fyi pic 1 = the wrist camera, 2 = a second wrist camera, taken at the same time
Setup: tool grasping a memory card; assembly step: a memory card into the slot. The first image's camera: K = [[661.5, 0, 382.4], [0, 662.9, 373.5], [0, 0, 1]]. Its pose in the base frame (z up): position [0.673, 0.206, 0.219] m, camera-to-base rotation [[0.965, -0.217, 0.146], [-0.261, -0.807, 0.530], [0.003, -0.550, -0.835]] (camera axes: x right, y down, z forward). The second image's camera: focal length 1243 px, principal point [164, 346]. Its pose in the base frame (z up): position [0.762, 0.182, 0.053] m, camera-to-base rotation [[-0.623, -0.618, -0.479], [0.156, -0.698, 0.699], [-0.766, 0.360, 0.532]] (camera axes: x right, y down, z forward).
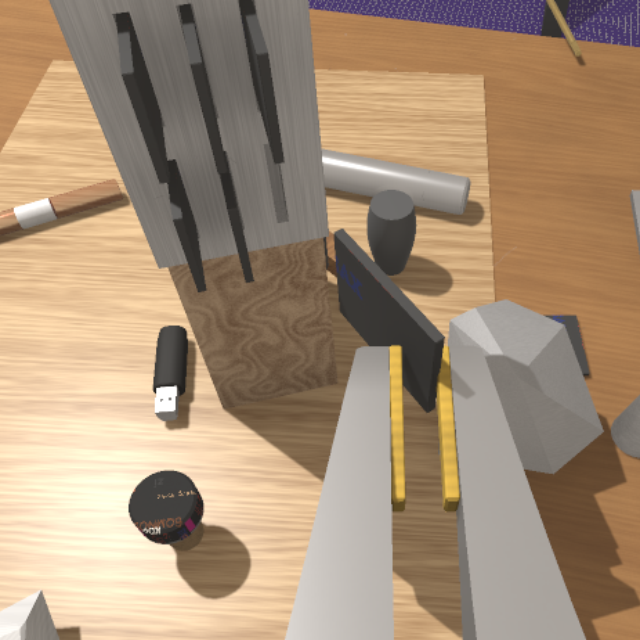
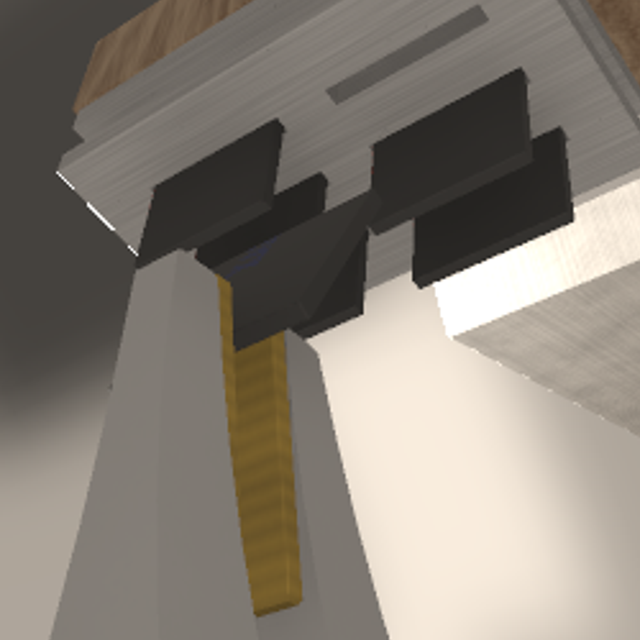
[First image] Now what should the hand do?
Swing the memory card's back end 20° left and 3° closer to the camera, pivoting on its leading end. Shift the memory card 8.3 mm left and 9.1 mm farther from the camera. Then push it straight in.
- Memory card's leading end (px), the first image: [340, 272]
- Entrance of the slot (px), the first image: [277, 185]
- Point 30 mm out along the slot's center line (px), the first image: [300, 272]
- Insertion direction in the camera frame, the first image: [-0.26, -0.81, 0.53]
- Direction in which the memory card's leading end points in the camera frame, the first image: [-0.58, -0.68, 0.44]
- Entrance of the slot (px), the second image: [404, 56]
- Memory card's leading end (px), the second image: [292, 237]
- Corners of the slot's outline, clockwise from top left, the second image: [324, 90], [478, 3], [490, 20], [336, 105]
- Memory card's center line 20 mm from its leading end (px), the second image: [241, 306]
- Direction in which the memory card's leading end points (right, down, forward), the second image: [0.36, -0.44, 0.82]
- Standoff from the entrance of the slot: 41.3 mm
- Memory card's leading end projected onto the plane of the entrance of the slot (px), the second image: [317, 53]
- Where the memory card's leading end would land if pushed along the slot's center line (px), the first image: [301, 147]
